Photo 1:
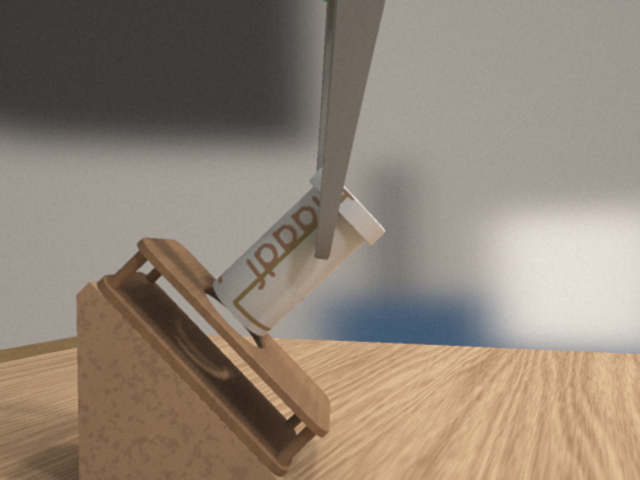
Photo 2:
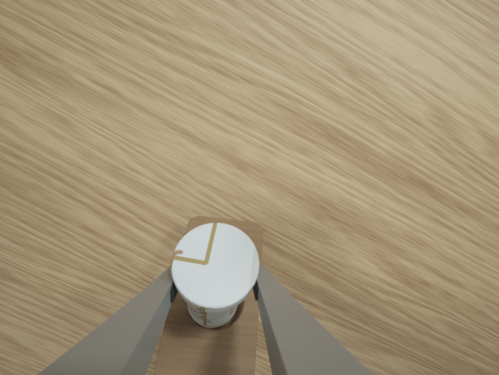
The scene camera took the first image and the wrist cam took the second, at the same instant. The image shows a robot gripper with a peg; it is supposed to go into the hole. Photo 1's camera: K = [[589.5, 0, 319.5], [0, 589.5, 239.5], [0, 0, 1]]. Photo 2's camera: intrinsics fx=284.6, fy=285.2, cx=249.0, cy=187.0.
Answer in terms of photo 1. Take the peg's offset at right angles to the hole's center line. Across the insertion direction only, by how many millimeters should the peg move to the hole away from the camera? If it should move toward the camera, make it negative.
-2 mm
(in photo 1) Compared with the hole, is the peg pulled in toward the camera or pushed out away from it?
Pushed out
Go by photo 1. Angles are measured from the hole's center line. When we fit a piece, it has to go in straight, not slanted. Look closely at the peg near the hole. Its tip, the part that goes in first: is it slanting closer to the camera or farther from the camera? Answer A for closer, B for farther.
B
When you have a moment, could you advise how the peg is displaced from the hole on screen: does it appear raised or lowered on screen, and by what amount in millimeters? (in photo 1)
Raised, 1 mm
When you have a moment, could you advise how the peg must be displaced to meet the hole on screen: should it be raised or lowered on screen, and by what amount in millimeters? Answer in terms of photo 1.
Lowered, 1 mm
